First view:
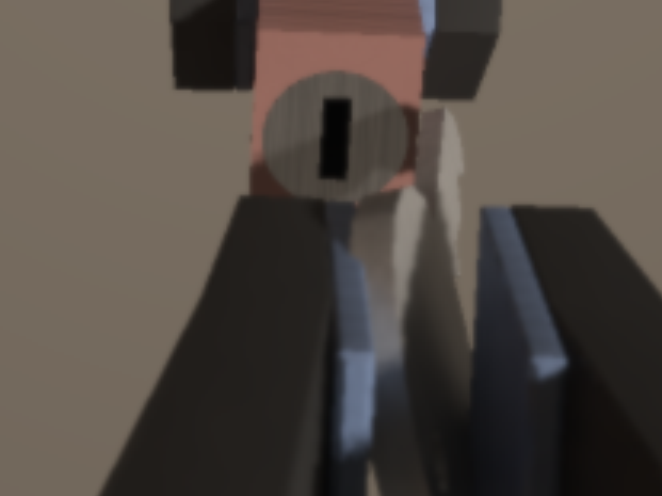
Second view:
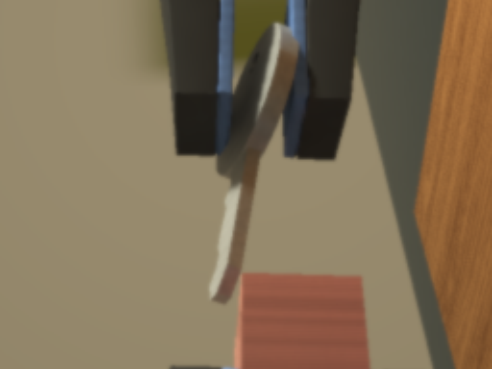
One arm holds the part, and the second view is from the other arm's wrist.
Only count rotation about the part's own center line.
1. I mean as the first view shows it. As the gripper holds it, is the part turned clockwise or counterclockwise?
counterclockwise
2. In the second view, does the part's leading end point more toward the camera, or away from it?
toward
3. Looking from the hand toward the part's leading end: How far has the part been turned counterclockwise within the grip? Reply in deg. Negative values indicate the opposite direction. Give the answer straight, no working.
19
